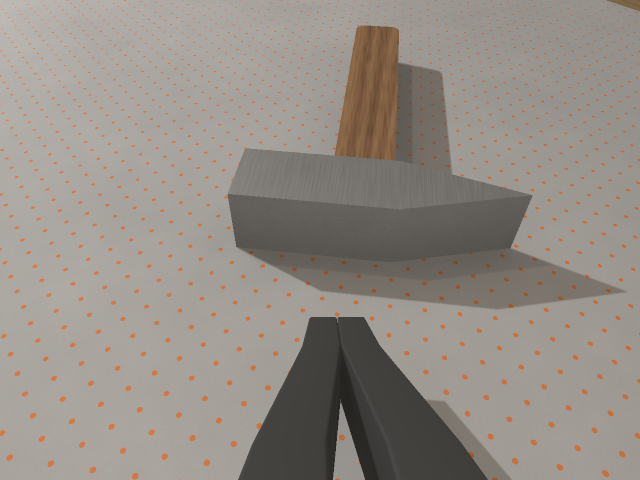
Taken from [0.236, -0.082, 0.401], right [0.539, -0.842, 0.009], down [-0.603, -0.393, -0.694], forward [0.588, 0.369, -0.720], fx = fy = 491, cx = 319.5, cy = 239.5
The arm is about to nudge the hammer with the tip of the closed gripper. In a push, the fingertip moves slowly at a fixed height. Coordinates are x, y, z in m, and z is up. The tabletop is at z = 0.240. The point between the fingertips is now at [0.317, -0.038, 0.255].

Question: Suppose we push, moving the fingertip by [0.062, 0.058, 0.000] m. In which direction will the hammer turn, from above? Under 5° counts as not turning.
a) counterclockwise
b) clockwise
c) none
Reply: b
